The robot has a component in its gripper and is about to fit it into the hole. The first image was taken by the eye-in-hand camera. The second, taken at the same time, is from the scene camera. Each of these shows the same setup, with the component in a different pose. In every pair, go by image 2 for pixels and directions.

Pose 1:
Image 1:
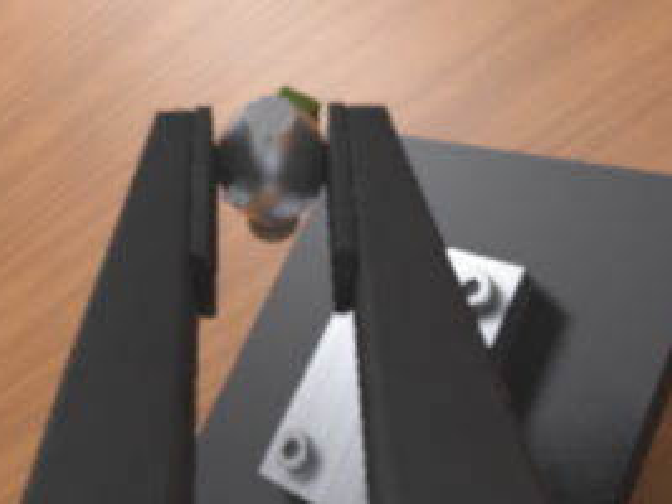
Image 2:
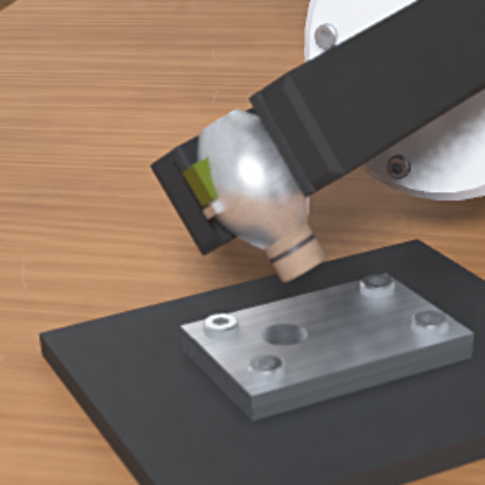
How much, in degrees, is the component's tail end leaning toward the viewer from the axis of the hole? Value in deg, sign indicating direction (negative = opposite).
-20
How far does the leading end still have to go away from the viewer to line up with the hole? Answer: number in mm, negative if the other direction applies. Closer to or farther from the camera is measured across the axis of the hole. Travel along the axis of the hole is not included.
17.8
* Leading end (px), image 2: (304, 269)
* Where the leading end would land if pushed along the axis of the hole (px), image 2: (305, 384)
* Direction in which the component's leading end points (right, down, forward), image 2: [0.51, 0.85, 0.15]

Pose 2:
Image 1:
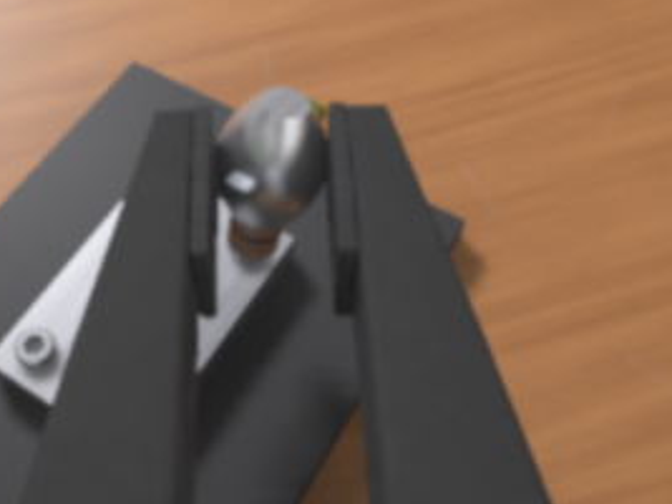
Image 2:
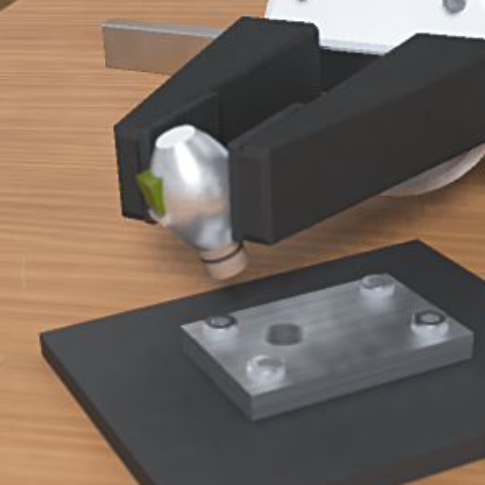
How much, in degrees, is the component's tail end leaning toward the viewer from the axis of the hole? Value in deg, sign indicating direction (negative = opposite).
6
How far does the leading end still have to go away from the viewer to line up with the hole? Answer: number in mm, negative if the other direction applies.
-7.1
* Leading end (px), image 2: (228, 266)
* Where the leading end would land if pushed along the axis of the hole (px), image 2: (230, 318)
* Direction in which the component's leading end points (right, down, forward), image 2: [0.36, 0.74, 0.57]

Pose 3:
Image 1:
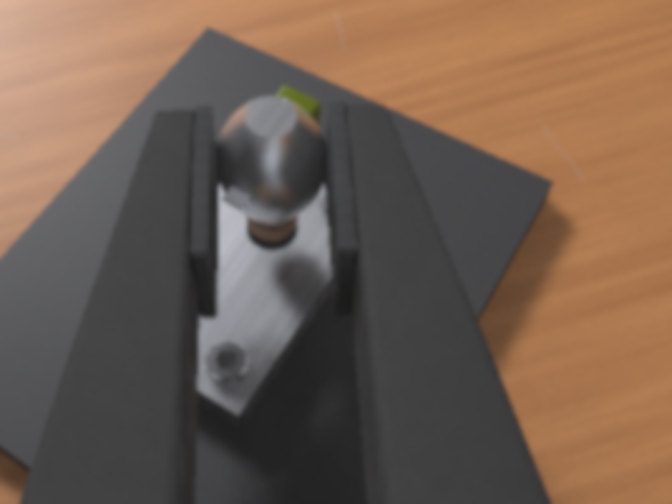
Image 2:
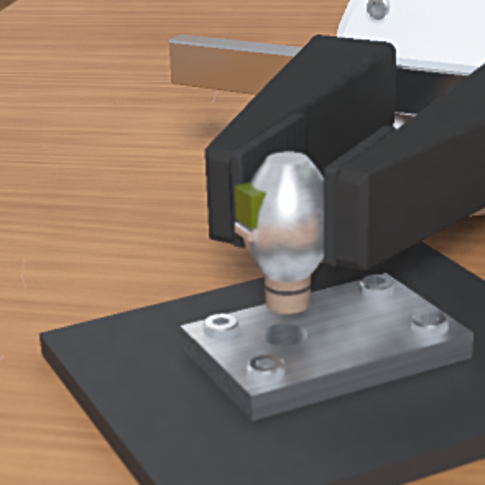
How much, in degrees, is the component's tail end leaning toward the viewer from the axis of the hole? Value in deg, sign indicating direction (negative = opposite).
-2
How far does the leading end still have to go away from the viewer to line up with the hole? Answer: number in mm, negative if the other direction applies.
-1.4
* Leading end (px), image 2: (288, 304)
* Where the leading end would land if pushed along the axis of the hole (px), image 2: (288, 330)
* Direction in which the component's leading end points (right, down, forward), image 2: [0.05, 0.86, 0.51]

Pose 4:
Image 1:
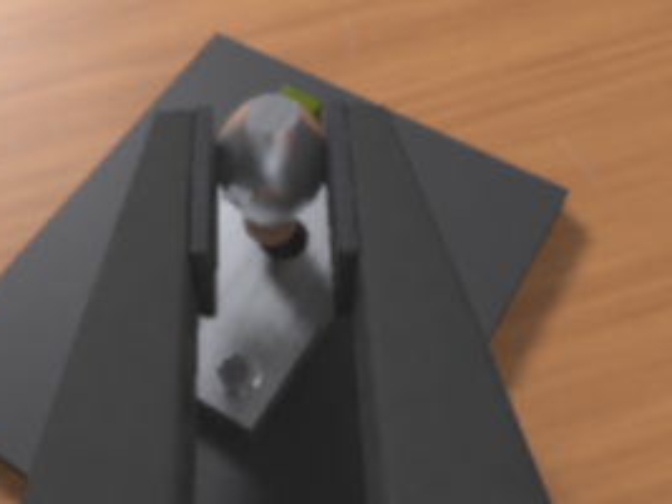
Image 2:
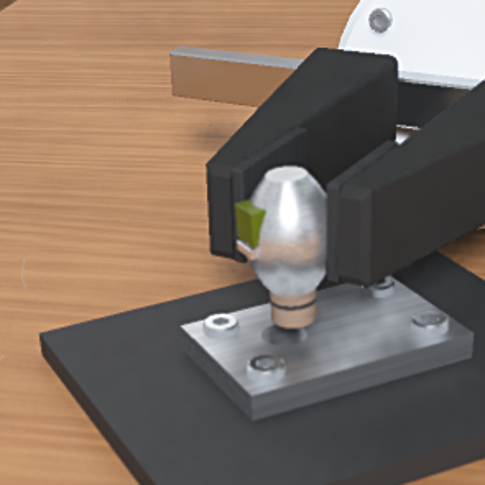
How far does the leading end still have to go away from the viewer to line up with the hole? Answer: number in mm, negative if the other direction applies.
1.1
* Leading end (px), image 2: (294, 318)
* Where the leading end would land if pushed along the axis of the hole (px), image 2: (294, 337)
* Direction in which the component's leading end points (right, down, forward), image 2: [0.10, 0.84, 0.53]

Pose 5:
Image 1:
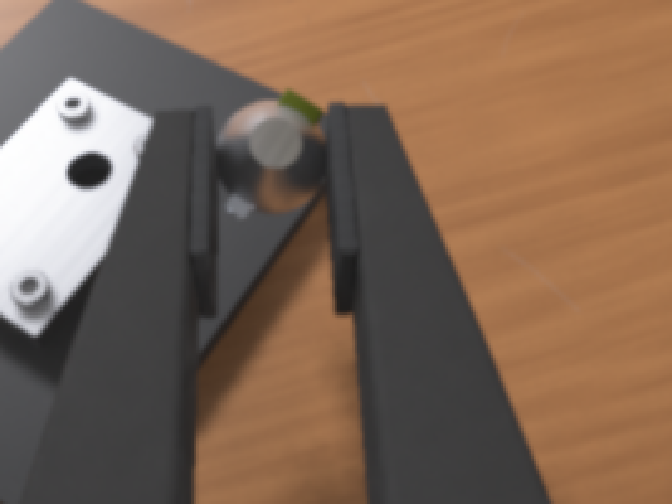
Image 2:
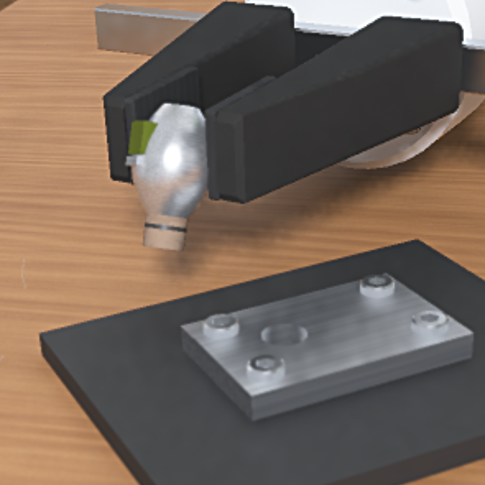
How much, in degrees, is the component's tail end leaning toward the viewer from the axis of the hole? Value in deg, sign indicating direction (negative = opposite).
-24
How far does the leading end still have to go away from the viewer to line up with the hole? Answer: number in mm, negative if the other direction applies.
-22.8
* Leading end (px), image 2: (163, 248)
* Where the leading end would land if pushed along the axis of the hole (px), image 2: (165, 285)
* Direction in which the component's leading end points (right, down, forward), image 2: [-0.13, 0.98, 0.16]

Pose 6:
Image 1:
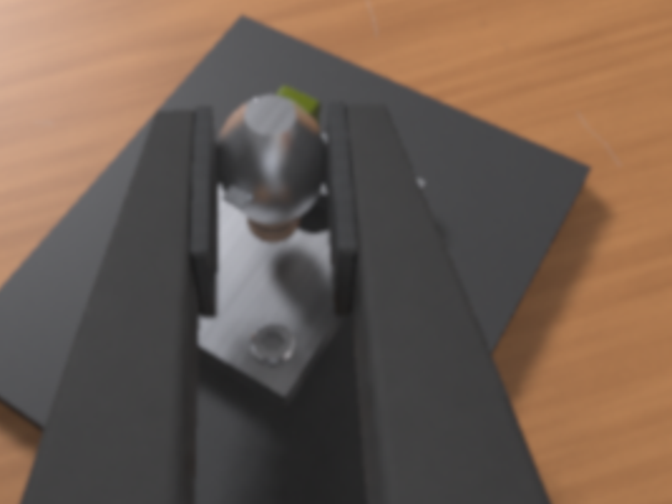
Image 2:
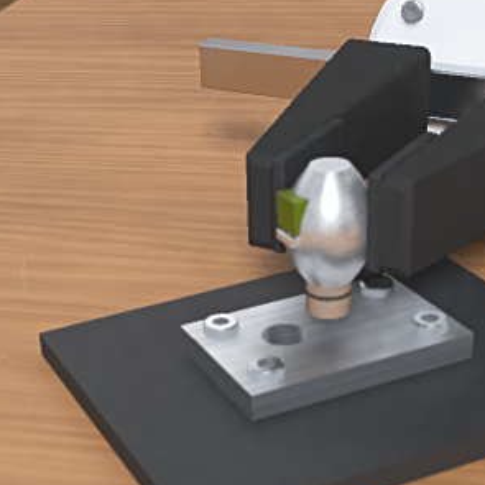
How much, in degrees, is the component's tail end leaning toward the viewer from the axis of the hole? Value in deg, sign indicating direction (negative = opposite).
0
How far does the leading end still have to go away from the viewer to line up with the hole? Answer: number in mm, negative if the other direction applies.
-0.9
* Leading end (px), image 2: (328, 309)
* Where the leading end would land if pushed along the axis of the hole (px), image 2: (328, 331)
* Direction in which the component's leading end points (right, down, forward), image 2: [0.06, 0.84, 0.54]
